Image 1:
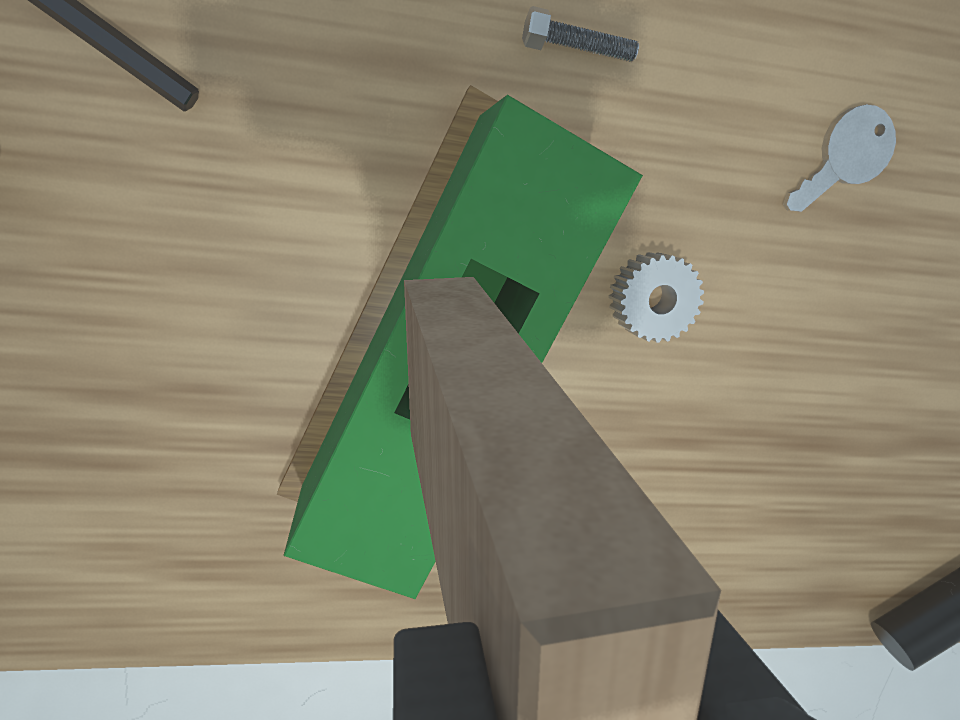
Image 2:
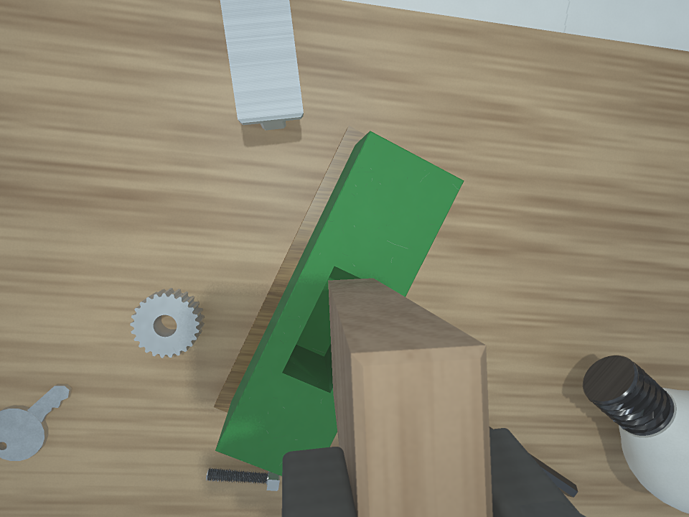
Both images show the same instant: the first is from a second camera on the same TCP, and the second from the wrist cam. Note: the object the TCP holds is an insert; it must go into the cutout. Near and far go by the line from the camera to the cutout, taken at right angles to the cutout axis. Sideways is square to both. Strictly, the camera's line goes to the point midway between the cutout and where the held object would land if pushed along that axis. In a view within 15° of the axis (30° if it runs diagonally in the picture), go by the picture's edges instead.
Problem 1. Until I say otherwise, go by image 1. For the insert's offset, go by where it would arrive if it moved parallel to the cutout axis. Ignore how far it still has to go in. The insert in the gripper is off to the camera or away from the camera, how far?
To the camera, 3.2 mm.
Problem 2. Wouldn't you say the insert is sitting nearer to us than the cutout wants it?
Yes
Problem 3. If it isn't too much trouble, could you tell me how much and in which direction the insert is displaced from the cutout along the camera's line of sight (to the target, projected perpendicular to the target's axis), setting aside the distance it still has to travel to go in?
3.2 mm toward the camera
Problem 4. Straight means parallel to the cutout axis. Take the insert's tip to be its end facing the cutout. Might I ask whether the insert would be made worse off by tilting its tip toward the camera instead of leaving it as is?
Yes
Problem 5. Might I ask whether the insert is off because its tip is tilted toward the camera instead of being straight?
Yes
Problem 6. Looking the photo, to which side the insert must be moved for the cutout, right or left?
Right
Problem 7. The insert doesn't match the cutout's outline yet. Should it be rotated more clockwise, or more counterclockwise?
It should be rotated more clockwise.
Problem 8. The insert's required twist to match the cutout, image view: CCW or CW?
CW
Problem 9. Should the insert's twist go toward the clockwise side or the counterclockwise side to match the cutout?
clockwise
